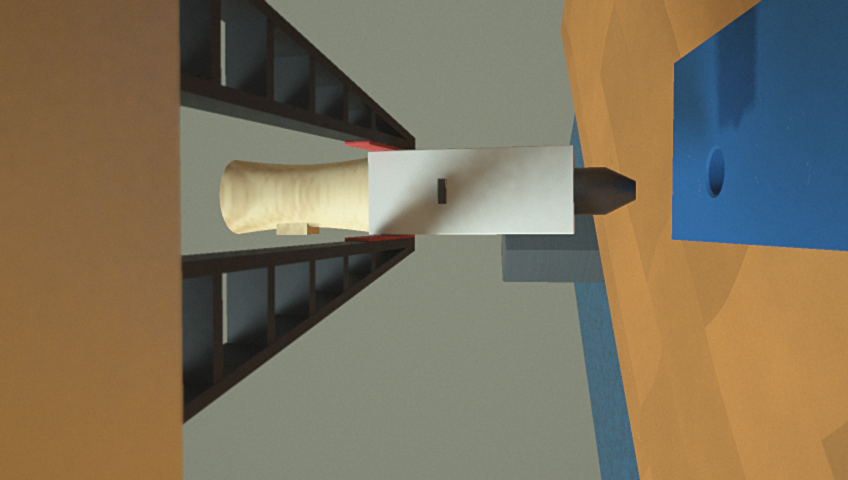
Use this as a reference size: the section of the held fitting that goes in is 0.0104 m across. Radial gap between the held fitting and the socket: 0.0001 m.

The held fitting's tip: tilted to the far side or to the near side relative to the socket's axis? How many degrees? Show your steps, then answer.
If it were straight, the held fitting would be seen about 75° from end-on
It's seen about 86° from end-on
Its rear end leans 86 - 75 = 11° to the far side, so its tip points to the near side
Final answer: near side, 11°
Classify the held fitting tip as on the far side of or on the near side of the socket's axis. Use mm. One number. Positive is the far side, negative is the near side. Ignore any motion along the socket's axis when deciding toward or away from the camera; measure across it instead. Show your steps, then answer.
Tip at [635, 190], socket at [714, 171]
Gap along the axis ≈ 20.1 mm
Pushed straight in, it lands at [730, 190]
Its miss has a component of 17.1 px to the near side
Scale that way ≈ 1.75 px/mm
Offset = 17.1 / 1.75 = 9.8 mm
Final answer: -9.8
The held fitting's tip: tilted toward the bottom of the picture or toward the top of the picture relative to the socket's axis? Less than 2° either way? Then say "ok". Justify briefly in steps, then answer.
Tip at [635, 190]
50 mm back along its center line: [408, 194]
If it were straight, that would be at [401, 189]
The difference has a component of 5.3 px toward the bottom of the picture
At about 4.49 px/mm, that's 5.3 / 4.49 = 1.2 mm
Its rear end leans asin(1.2 / 50) = 1° that way, so its tip points toward the top of the picture
Final answer: ok
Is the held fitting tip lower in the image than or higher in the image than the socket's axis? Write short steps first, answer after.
Tip at [635, 190], socket at [714, 171]
Gap along the axis ≈ 20.1 mm
Pushed straight in, it lands at [730, 190]
Its miss has a component of 18.8 px toward the bottom of the picture
Scale that way ≈ 4.58 px/mm
Offset = 18.8 / 4.58 = 4.1 mm
Final answer: lower
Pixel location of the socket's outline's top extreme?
[715, 148]
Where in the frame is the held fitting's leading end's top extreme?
[635, 180]
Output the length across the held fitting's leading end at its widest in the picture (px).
19 px
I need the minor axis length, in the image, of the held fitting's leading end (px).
1 px
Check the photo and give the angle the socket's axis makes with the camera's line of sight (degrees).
70°
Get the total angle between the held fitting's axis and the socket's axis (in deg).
11°
